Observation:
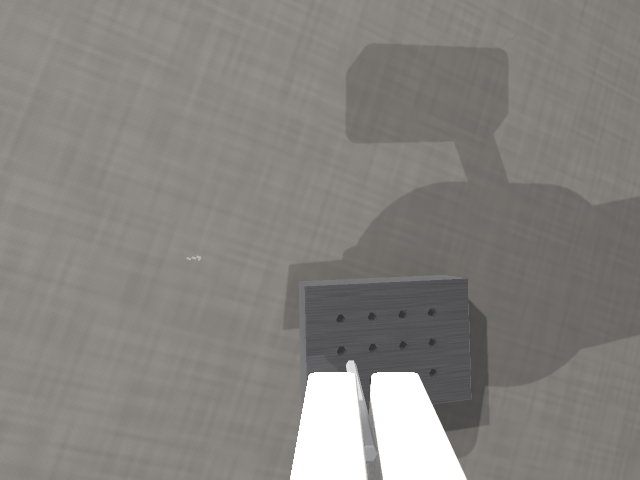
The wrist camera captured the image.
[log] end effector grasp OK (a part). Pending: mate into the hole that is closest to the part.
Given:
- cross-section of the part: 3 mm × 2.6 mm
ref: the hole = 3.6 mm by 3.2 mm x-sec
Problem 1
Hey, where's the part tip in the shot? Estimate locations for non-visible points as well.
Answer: (351, 364)
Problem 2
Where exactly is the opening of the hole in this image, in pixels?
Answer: (342, 351)
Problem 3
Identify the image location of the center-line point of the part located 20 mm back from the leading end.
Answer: (357, 396)
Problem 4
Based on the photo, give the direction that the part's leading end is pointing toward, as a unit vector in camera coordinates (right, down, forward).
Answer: [0.00, 0.01, 1.00]
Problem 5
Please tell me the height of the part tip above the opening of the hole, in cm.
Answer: 1.13
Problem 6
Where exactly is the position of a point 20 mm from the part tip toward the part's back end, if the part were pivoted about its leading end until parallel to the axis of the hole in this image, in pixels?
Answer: (375, 394)
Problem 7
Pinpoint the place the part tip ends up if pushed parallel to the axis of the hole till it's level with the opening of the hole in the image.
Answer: (341, 352)
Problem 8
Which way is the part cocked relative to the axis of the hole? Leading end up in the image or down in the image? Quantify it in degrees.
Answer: 1° up
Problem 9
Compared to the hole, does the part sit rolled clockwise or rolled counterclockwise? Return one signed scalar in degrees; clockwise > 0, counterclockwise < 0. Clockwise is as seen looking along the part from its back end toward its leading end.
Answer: 1
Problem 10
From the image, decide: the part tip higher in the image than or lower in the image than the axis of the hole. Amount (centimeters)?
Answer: 0.04 cm lower
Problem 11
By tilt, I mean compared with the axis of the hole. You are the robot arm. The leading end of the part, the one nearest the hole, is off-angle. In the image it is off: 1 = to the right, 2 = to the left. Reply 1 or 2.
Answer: 1
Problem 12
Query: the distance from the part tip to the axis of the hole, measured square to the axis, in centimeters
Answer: 0.05
